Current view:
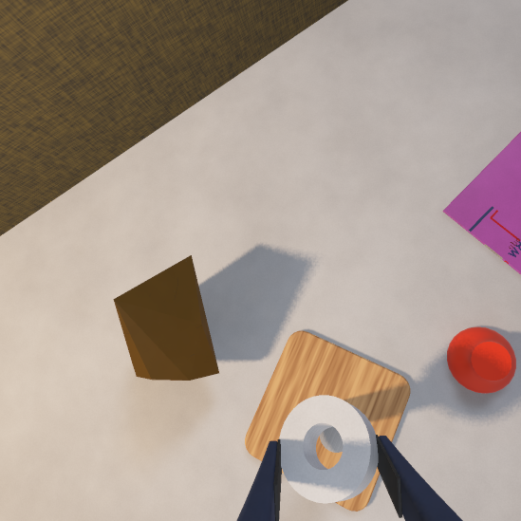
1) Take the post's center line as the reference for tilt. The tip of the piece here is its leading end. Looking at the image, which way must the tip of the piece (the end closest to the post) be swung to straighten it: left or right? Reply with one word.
left
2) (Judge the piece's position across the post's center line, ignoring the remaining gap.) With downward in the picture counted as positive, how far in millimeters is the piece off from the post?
+1.8 mm
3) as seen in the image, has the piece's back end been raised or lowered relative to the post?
it's been raised.
